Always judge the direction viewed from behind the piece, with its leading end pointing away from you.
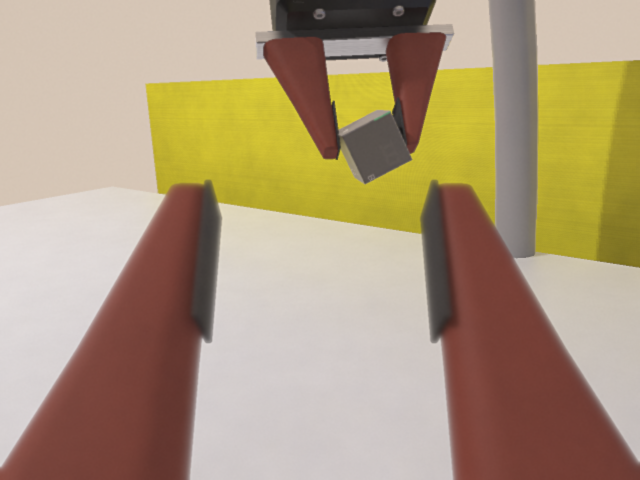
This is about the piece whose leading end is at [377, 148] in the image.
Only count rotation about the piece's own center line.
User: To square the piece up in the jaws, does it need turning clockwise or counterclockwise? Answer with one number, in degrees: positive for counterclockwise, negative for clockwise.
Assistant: 24

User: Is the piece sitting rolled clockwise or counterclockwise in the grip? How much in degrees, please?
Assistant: clockwise, 24°
